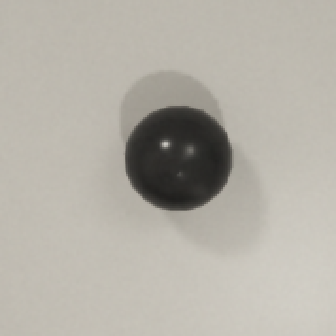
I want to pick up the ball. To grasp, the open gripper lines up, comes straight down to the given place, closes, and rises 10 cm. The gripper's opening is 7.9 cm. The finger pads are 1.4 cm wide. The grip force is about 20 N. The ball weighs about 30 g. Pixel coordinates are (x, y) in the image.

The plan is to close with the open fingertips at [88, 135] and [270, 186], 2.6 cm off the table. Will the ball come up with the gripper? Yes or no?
Yes
